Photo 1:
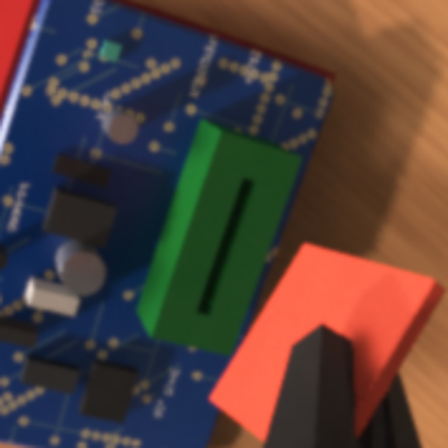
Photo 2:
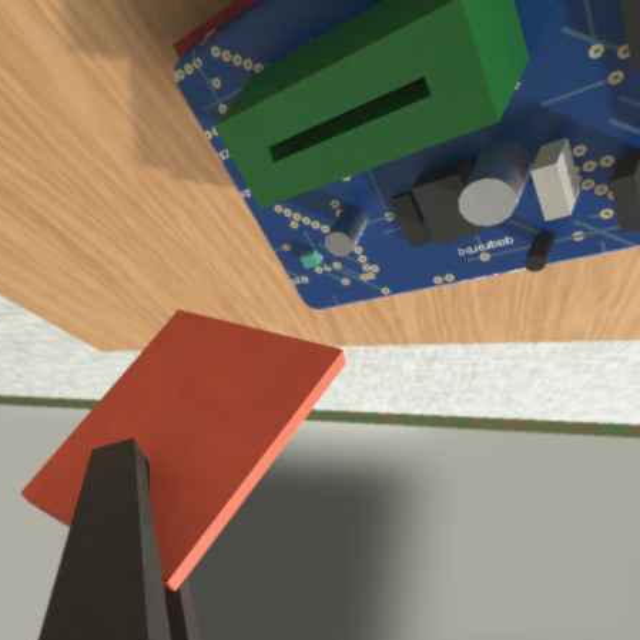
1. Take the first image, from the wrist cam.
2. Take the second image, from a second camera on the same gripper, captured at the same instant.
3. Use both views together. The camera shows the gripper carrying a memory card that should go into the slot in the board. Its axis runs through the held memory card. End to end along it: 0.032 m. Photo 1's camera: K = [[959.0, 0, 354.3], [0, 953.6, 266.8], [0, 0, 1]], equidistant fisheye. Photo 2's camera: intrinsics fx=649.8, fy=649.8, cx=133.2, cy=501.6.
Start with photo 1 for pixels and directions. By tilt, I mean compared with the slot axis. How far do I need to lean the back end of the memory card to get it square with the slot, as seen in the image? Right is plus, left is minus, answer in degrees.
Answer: -5.4°
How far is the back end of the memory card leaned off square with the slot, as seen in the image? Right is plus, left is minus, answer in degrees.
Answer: 5.4°
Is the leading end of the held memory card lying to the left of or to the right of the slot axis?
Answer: Left
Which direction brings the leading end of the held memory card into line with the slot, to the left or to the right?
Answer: Right
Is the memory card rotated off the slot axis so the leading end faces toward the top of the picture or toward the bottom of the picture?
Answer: Down
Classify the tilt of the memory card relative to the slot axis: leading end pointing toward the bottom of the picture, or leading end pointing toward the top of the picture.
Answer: Down
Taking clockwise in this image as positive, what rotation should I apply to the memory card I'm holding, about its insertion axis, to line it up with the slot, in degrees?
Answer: -17.4°
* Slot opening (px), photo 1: [225, 247]
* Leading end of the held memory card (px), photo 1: [262, 324]
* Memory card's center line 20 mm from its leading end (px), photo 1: [330, 358]
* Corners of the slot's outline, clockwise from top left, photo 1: [243, 177], [256, 181], [209, 316], [196, 312]
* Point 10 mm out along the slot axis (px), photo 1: [242, 264]
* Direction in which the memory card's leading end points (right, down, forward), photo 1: [-0.47, -0.14, 0.87]
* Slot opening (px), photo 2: [340, 124]
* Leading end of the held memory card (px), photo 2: [256, 333]
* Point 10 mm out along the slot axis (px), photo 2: [312, 169]
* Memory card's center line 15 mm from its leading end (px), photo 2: [182, 423]
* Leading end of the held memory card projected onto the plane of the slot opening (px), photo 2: [364, 150]
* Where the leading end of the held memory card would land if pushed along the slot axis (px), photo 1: [197, 250]
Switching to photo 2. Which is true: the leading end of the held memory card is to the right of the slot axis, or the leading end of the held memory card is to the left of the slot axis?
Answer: Right
